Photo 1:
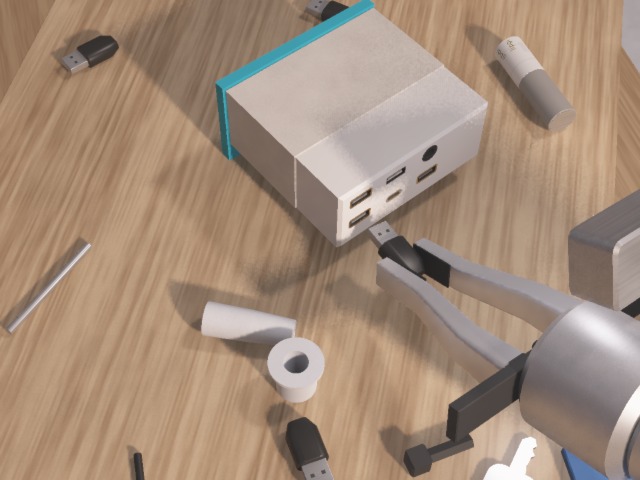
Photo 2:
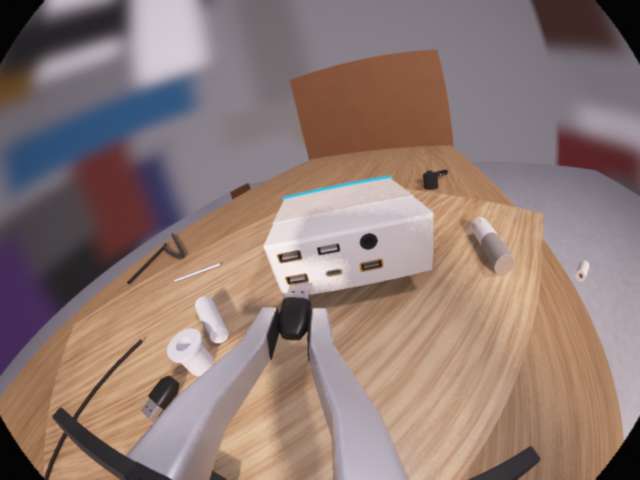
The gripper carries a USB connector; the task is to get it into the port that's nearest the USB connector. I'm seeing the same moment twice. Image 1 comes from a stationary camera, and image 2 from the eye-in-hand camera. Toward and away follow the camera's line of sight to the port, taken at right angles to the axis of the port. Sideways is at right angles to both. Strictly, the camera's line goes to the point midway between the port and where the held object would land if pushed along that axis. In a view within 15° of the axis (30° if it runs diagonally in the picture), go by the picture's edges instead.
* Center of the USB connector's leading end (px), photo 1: (375, 227)
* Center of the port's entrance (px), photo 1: (359, 218)
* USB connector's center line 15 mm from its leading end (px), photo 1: (393, 248)
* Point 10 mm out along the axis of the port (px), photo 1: (372, 230)
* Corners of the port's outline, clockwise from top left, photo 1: (350, 221), (369, 208), (368, 214), (350, 227)
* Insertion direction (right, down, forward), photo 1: [-0.63, -0.63, 0.45]
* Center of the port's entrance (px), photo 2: (297, 279)
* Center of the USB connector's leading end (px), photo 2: (299, 287)
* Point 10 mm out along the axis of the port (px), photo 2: (295, 289)
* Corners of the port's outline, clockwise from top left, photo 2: (286, 277), (305, 274), (307, 280), (288, 284)
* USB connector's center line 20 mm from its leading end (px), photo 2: (294, 314)
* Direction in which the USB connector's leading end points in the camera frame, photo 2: [0.05, -0.53, 0.84]
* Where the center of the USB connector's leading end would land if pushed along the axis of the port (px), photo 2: (300, 278)
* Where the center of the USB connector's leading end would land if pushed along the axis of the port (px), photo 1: (363, 215)

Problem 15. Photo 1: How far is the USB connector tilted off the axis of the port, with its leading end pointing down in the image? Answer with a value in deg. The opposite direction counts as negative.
-6

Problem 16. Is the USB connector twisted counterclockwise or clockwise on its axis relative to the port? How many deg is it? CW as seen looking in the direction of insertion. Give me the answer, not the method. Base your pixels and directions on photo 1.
12° clockwise

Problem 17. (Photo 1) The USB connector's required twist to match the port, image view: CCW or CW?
CCW

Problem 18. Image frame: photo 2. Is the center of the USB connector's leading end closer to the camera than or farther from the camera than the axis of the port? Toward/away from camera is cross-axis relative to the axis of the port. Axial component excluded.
Closer

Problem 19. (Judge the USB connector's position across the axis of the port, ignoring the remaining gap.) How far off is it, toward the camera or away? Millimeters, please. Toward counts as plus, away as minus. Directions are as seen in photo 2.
+1 mm
